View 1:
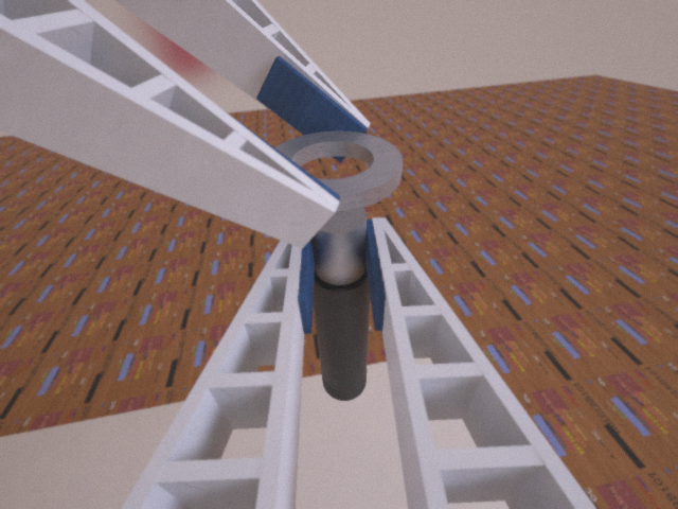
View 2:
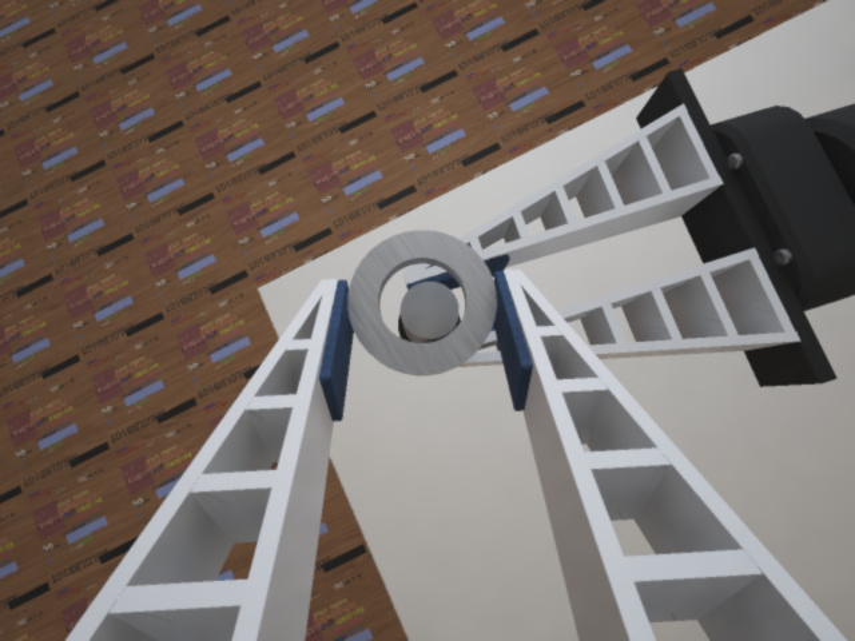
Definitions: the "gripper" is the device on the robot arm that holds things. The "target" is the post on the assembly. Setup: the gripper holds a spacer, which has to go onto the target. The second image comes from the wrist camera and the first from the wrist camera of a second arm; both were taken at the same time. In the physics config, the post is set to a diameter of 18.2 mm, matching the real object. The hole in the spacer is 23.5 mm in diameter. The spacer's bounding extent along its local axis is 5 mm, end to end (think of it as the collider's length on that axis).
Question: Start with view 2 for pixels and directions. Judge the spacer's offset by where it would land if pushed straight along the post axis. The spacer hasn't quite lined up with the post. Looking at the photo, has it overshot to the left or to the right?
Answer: It has overshot to the left.
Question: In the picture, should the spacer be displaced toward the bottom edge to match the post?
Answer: No
